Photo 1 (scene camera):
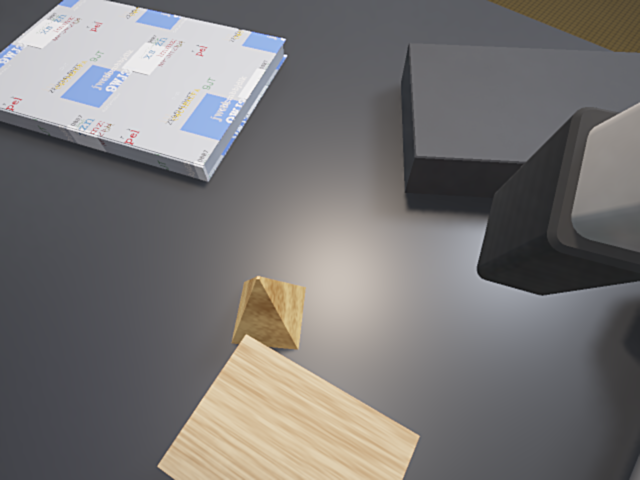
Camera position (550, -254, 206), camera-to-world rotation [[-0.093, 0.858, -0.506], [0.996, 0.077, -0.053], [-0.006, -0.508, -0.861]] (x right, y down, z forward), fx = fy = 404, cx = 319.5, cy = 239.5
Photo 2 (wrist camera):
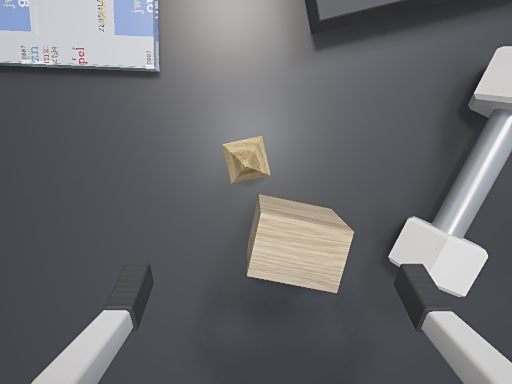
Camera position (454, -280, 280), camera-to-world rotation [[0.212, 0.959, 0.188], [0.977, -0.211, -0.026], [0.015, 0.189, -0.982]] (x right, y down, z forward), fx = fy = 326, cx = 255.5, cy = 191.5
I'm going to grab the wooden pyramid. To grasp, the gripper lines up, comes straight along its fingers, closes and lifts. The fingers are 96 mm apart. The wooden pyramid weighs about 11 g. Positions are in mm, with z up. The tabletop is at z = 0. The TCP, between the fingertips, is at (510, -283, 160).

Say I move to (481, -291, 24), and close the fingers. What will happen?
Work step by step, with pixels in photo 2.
Open fingertips: (184, 165) and (305, 167)
Their height above the table: 24 mm
Way in: clear.
The fingers overlap it by 15 mm from their tips.
Width at the pads: 18 mm
Once gripped, the pads press on it about 25° from head-on.
Weight: about 11 g
Center of mass: (246, 161)
The pads can hold that.
Answer: It's held firmly, and lifts cleanly.

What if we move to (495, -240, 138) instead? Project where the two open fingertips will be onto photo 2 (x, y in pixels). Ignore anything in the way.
(250, 200) and (462, 202)

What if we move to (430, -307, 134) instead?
(64, 85) and (290, 88)
